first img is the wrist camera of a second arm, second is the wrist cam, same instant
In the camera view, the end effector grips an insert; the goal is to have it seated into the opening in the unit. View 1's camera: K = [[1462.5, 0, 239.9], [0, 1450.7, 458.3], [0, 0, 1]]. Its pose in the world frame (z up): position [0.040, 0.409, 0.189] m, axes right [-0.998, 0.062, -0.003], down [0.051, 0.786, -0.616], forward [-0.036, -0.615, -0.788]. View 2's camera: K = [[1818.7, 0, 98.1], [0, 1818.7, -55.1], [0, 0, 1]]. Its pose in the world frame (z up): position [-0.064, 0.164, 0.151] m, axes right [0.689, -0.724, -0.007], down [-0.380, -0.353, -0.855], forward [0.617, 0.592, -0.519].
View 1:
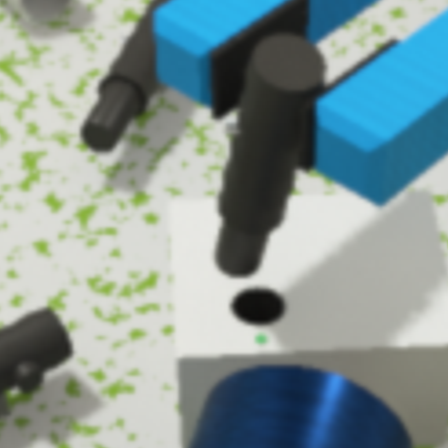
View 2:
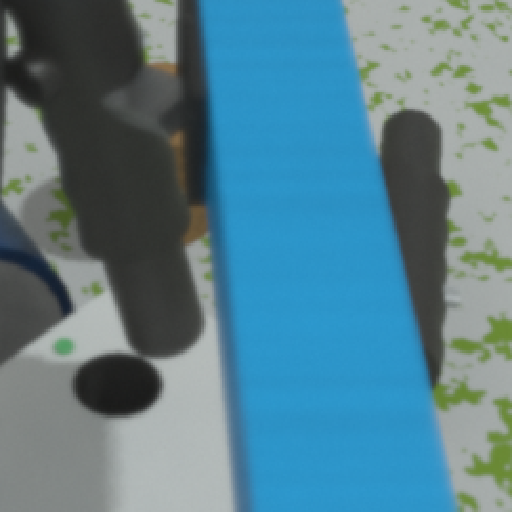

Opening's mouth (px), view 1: (258, 306)
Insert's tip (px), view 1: (237, 259)
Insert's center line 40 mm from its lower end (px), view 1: (286, 77)
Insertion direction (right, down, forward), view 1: [0.00, 0.62, 0.79]
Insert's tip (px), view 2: (166, 331)
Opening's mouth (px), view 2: (117, 384)
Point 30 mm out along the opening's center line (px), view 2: (117, 131)
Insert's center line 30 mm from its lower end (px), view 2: (89, 73)
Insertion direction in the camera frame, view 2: [0.01, 0.85, 0.52]
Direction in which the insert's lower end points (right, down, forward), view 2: [0.23, 0.83, 0.50]
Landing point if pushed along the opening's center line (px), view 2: (165, 385)
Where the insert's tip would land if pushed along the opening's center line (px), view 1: (237, 291)
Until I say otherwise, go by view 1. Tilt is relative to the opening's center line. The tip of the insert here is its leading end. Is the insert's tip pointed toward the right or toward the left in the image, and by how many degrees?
Toward the left, 9.4°
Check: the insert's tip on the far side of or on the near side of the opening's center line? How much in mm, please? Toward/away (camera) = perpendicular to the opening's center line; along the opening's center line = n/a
Far side, 3.2 mm
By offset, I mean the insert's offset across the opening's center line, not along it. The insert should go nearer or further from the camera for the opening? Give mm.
Nearer, 3.2 mm.
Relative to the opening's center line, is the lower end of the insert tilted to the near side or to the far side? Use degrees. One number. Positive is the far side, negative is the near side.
9.3
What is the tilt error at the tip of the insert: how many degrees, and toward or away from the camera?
9.3° away from the camera
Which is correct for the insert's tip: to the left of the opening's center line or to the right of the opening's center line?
Left
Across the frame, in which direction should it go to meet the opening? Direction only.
right
